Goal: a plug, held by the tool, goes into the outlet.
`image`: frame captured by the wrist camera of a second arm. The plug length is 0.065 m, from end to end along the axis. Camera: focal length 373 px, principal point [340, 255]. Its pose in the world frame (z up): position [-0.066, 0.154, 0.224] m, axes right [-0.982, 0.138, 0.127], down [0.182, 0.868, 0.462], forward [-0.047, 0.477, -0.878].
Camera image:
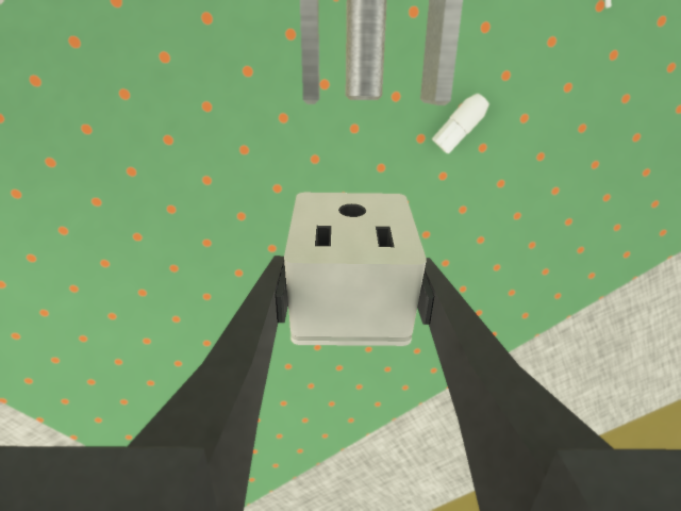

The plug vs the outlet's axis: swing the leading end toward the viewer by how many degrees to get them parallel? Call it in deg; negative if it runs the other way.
-11

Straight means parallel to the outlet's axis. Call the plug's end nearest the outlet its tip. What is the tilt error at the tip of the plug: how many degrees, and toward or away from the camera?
11° toward the camera

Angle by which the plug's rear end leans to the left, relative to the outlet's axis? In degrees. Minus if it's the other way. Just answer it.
1

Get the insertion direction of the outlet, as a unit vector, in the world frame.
[0.14, 0.98, -0.14]

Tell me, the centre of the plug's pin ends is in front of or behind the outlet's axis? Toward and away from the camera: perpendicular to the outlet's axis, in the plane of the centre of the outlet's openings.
In front

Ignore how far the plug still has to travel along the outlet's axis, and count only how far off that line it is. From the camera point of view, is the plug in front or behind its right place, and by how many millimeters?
In front, 25 mm

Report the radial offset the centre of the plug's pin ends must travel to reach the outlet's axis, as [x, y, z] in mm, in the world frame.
[-3.7, -2.9, -24.3]

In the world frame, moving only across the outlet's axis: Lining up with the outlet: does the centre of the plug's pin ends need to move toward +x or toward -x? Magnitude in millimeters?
-x, 4 mm
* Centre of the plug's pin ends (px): [368, 101]
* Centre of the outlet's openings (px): [353, 223]
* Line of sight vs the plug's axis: 88°
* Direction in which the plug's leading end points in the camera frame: [-0.01, 0.91, 0.41]
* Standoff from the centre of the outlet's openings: 31 mm
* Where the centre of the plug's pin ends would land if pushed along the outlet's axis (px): [356, 300]
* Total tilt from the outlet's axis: 11°
